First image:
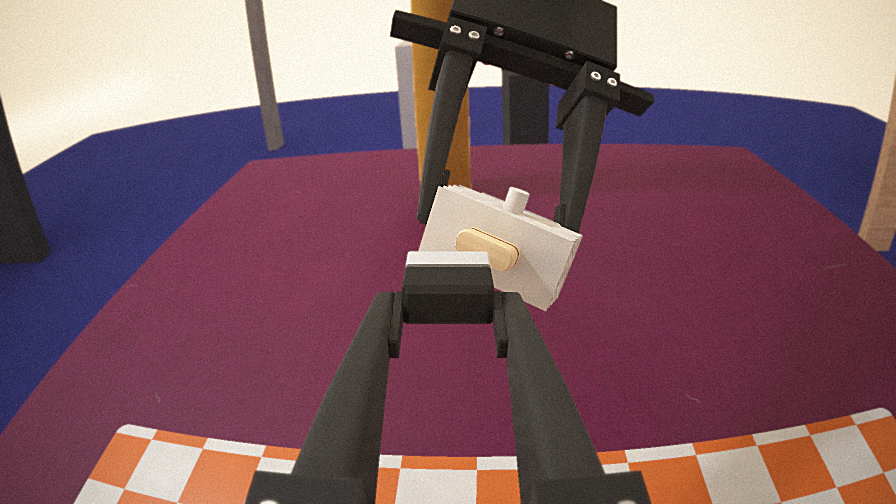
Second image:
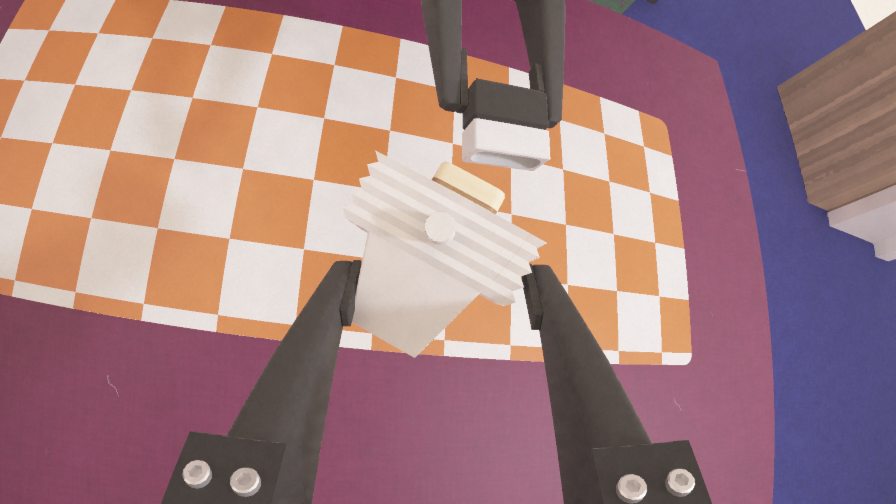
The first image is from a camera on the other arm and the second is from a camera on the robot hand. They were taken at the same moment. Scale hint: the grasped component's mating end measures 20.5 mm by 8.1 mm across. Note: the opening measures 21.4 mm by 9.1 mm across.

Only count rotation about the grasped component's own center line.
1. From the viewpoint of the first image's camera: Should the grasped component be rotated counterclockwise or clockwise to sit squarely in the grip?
counterclockwise

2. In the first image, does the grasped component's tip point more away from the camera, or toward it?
toward
